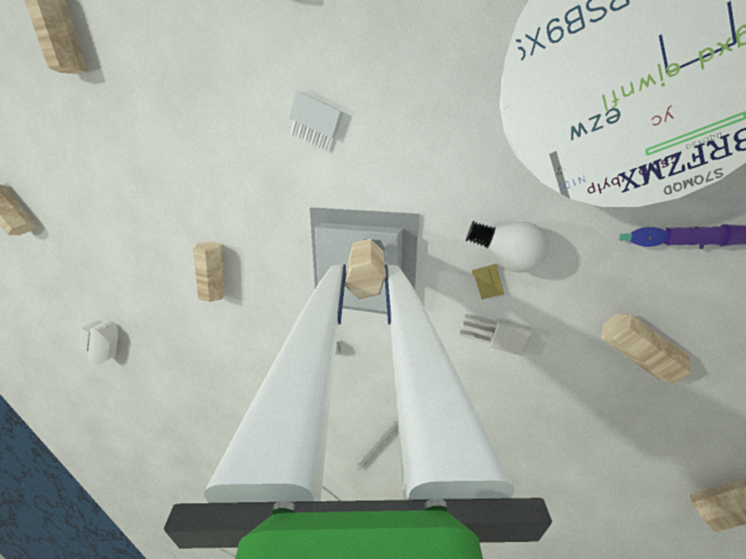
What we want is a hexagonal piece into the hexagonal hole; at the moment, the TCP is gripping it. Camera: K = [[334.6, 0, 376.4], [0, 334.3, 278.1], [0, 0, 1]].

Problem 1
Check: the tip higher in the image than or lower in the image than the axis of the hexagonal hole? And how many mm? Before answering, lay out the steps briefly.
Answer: Tip at (365, 254), hexagonal hole at (372, 253)
Gap along the axis ≈ 10.6 mm
Pushed straight in, it lands at (370, 249)
Its miss has a component of 3.8 px toward the top of the picture
Scale that way ≈ 1.44 px/mm
Offset = 3.8 / 1.44 = 2.6 mm
Answer: higher, 2.6 mm

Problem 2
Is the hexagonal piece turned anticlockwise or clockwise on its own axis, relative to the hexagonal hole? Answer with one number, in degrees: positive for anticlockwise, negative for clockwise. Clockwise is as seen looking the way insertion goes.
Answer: +14

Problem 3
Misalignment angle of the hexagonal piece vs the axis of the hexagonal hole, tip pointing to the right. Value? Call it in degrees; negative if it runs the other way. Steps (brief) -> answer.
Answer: Tip at (365, 254)
30 mm back along its center line: (365, 270)
If it were straight, that would be at (349, 270)
The difference has a component of 14.8 px to the right
At about 1.73 px/mm, that's 14.8 / 1.73 = 8.6 mm
Its tail end leans asin(8.6 / 30) = 17° that way, so its tip points to the left
Answer: -17
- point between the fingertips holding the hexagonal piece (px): (365, 268)
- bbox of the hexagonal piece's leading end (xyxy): [351, 240, 380, 267]
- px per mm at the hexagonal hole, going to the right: 1.5
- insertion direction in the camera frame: [0.26, -0.36, 0.90]
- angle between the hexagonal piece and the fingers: 13°
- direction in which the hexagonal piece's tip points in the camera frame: [-0.02, -0.36, 0.93]
